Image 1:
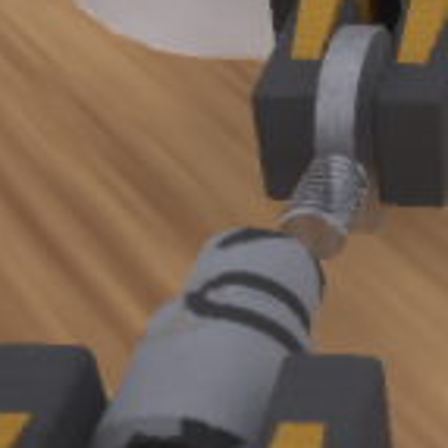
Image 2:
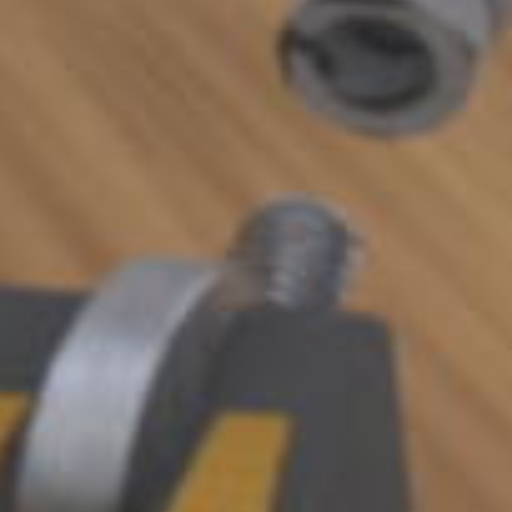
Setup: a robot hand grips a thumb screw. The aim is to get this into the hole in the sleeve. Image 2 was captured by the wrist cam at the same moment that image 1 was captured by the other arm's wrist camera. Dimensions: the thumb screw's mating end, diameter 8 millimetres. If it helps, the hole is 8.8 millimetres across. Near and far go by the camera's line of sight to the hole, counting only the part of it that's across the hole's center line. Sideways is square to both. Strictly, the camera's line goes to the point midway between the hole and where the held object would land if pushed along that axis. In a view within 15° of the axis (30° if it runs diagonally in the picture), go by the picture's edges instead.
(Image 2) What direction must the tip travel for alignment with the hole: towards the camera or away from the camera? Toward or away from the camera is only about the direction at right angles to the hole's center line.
Towards
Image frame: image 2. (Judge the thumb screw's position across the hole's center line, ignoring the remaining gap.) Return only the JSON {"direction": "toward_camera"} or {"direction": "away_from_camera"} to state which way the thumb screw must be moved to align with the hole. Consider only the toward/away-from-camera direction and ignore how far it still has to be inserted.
{"direction": "toward_camera"}
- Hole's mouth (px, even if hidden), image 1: (260, 276)
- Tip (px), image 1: (310, 237)
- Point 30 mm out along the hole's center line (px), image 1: (327, 106)
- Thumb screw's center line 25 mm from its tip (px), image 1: (369, 108)
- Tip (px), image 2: (305, 237)
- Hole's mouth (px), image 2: (374, 65)
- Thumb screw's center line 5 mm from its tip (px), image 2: (275, 294)
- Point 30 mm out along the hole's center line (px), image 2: (229, 423)
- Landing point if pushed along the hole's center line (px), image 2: (353, 118)
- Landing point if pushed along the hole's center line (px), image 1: (284, 310)
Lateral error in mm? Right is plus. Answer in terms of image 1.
4 mm
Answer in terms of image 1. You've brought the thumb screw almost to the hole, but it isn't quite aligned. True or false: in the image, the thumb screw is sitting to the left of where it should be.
False
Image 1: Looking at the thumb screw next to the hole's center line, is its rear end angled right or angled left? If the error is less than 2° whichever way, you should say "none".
Right
